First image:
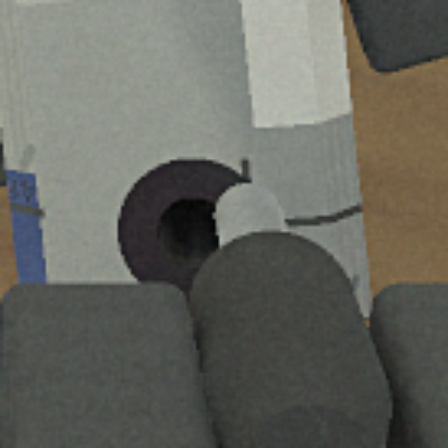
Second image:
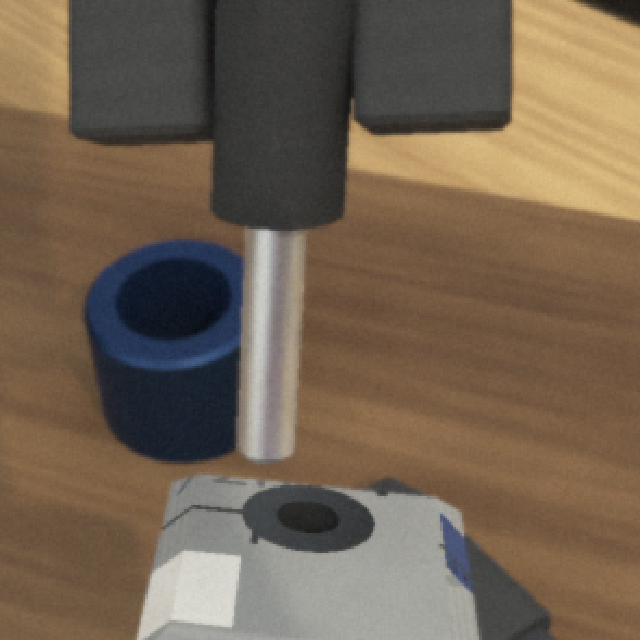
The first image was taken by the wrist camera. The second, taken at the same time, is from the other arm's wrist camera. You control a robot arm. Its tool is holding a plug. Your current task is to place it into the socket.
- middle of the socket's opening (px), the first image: x=193, y=232
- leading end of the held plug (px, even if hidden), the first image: x=247, y=213
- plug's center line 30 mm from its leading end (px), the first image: x=293, y=396
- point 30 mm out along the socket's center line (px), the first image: x=203, y=401
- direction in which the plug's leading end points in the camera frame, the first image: [0.11, -0.09, 0.99]
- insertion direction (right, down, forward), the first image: [0.14, -0.08, 0.99]
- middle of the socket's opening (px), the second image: x=307, y=517
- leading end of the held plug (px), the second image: x=265, y=454
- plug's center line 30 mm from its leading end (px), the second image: x=285, y=26
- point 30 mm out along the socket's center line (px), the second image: x=346, y=119
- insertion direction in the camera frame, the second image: [0.00, 0.91, 0.41]
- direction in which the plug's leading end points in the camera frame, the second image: [0.02, 0.92, 0.39]
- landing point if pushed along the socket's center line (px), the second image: x=258, y=531
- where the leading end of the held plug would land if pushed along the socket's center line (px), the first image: x=243, y=185
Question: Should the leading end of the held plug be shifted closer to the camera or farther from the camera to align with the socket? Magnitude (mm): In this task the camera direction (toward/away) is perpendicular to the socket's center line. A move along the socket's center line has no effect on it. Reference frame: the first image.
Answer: farther, 3 mm
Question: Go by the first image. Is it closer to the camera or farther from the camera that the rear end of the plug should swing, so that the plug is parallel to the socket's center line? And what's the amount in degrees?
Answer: closer, 1°
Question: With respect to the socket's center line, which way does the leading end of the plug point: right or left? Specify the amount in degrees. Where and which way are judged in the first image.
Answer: left, 2°
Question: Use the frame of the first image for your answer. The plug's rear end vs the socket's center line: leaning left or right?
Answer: right
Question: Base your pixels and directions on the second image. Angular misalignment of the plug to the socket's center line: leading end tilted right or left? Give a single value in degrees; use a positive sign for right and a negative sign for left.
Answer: 2
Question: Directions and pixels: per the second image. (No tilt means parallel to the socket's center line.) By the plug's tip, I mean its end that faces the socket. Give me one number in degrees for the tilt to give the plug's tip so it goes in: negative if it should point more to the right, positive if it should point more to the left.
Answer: +2°
